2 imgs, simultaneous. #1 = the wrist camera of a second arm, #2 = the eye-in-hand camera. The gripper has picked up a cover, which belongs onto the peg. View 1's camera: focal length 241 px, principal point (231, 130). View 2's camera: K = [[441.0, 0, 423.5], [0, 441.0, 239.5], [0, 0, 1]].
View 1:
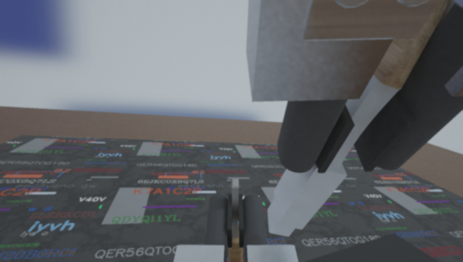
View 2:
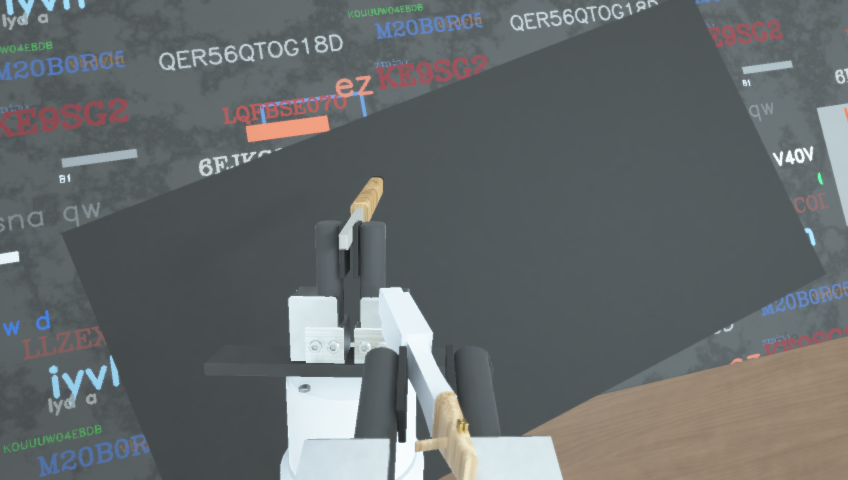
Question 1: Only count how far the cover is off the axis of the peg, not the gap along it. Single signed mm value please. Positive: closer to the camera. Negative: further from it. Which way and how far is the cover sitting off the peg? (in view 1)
21
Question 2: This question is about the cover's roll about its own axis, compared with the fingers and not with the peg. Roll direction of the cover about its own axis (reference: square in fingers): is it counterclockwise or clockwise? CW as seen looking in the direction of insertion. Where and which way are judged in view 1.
Clockwise
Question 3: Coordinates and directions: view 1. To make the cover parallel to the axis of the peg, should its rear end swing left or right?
Left
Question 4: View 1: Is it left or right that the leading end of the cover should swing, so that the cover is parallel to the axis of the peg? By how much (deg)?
Right, 15°
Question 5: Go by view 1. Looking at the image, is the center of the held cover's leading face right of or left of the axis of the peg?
Right
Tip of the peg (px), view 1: (235, 182)
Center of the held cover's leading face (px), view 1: (277, 222)
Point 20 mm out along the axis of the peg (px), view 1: (234, 153)
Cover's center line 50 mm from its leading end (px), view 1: (336, 136)
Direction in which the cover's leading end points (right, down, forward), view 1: [-0.25, 0.76, 0.60]
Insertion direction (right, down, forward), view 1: [0.01, 0.80, 0.60]
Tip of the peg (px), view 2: (343, 242)
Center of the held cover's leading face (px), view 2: (389, 300)
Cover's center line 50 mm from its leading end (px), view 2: (422, 370)
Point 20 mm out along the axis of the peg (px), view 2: (333, 259)
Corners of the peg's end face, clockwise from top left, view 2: (338, 235), (347, 235), (347, 250), (339, 249)
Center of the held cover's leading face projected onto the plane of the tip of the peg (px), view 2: (389, 299)
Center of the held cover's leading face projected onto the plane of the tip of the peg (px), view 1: (277, 224)
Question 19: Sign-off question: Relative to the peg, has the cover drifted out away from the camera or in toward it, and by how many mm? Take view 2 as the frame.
Out away from the camera, 17 mm
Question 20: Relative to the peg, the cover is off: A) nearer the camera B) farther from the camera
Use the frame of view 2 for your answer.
B
